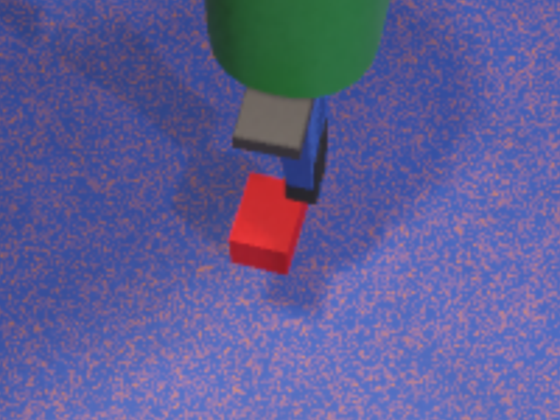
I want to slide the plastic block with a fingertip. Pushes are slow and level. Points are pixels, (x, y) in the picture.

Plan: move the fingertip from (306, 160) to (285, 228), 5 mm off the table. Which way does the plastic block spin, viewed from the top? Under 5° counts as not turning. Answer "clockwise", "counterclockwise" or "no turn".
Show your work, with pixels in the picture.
In the picture, it goes mostly down.
The center of mass is at (269, 224).
The push's line passes right of the center of mass.
Pushing down, right of the center of mass, turns it clockwise.
Answer: clockwise
